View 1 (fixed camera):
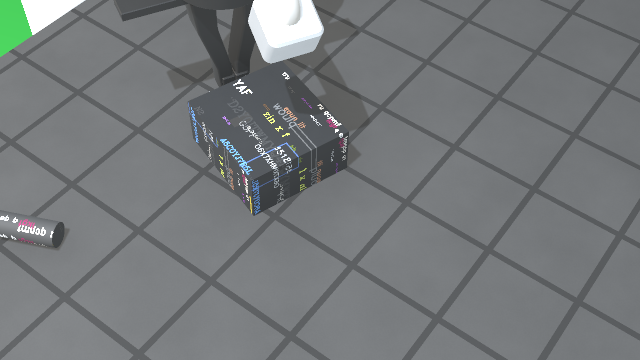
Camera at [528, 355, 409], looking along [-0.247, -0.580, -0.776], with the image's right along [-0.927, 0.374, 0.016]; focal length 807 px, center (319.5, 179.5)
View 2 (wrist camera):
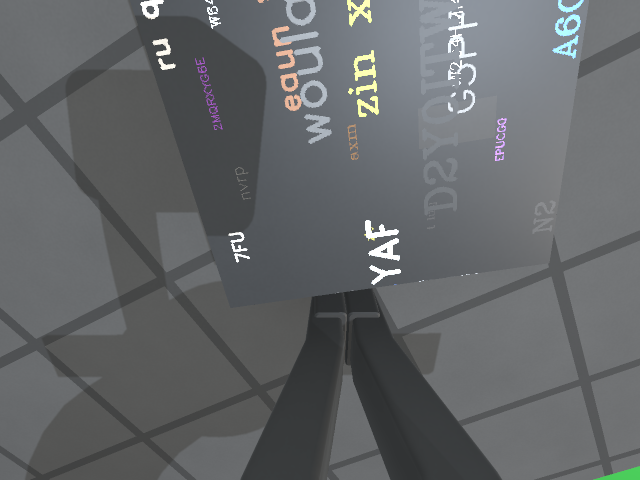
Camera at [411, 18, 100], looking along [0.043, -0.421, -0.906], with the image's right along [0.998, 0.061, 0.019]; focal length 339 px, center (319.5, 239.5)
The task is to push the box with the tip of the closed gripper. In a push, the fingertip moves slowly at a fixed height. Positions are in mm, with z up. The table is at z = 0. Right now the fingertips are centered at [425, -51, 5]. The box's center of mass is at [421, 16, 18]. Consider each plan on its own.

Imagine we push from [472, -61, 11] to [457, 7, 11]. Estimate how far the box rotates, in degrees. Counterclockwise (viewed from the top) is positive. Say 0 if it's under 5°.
23

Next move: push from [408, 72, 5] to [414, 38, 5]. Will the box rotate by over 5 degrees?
No.

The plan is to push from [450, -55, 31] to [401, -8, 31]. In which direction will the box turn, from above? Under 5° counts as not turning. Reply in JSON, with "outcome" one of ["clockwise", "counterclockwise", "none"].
{"outcome": "clockwise"}

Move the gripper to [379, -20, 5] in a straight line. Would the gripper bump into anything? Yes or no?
Yes

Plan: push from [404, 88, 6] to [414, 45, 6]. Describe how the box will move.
It slides along with almost no turn.

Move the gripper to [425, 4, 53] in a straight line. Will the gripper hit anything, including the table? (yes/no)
yes

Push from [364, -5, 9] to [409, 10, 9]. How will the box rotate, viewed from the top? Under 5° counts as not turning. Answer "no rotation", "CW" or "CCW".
no rotation
